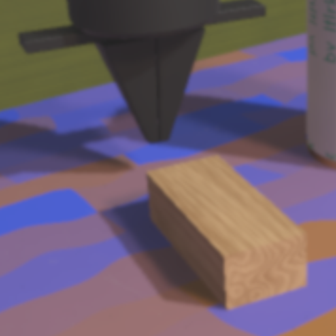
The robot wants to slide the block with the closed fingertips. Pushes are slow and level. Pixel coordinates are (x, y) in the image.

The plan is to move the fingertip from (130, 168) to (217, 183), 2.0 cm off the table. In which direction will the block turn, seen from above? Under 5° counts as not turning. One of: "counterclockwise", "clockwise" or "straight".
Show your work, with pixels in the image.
In the image, it goes mostly right.
The center of mass is at (221, 225). Projected to the push's height, it's at (221, 211).
The push's line passes above the center of mass.
Pushing right, above the center of mass, turns it clockwise.
Answer: clockwise
